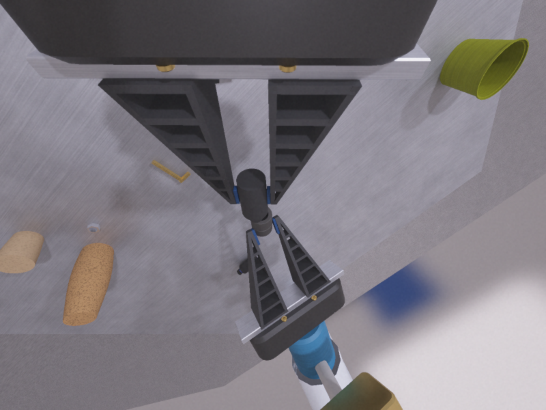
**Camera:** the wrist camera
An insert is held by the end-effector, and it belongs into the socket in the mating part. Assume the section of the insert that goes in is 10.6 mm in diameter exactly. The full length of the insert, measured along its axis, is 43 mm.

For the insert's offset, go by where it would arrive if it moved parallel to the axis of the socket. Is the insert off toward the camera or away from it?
toward
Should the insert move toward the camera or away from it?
away
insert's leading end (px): x=256, y=217
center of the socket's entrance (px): x=260, y=214
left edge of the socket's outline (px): x=253, y=214
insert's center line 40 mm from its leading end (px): x=251, y=182
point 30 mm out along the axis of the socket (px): x=258, y=190
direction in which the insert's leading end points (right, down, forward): [0.00, 0.57, 0.82]
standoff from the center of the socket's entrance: 0.3 mm
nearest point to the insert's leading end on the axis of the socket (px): x=260, y=213
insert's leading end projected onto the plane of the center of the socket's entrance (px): x=256, y=217
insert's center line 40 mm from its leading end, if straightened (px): x=251, y=184
